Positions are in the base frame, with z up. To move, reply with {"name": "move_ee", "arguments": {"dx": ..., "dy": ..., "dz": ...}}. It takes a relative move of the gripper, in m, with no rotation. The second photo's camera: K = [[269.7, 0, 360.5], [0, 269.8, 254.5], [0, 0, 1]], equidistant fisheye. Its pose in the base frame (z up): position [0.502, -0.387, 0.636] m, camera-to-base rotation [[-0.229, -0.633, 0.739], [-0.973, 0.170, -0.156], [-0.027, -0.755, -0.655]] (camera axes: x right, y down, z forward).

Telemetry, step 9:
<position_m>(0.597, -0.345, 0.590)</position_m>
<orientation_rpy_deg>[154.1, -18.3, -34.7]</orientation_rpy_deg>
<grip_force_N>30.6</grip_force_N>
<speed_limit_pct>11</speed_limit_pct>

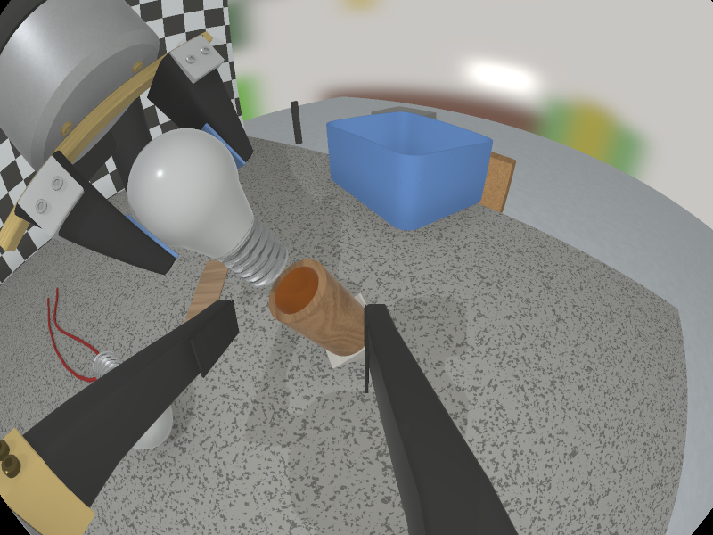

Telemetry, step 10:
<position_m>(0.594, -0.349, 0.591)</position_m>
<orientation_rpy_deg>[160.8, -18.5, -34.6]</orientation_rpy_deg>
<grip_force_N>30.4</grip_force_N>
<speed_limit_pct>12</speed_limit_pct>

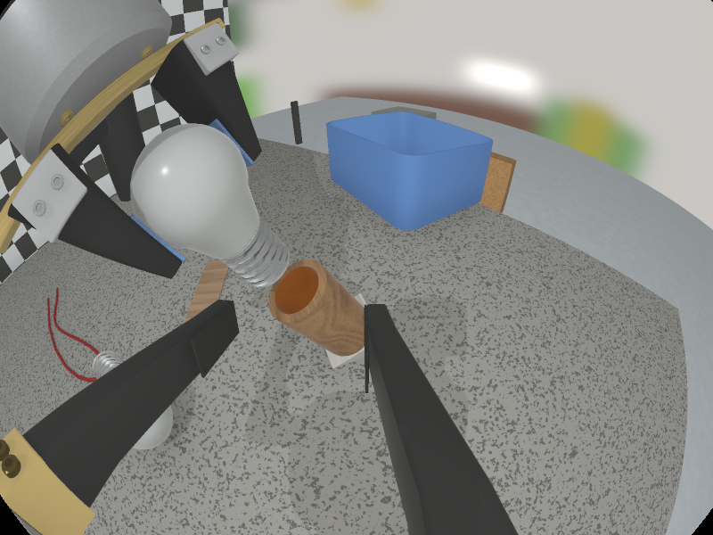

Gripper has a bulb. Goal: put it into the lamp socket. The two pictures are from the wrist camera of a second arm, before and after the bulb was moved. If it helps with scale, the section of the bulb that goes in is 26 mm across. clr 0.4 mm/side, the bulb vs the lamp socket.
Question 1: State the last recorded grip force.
30.4 N
